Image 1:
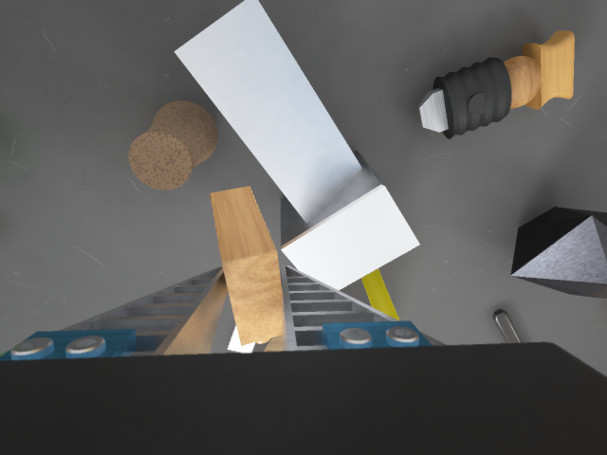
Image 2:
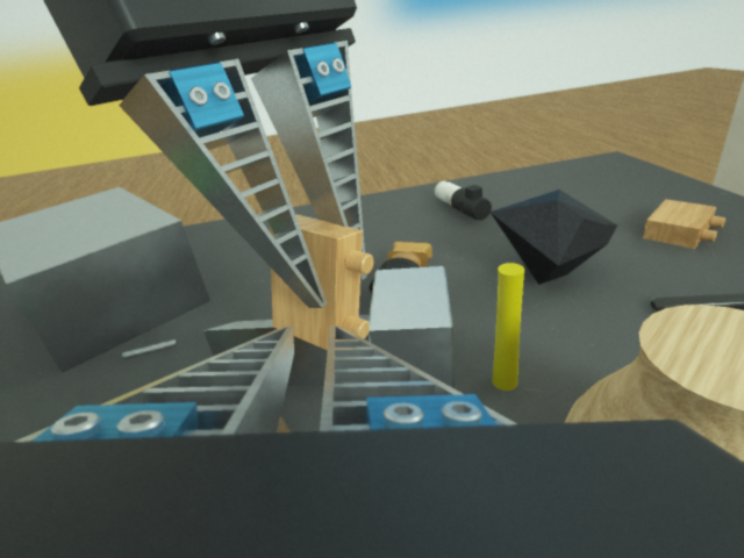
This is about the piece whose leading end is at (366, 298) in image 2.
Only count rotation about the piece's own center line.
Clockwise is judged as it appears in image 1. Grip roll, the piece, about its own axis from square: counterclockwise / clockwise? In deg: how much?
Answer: Counterclockwise, 13 degrees
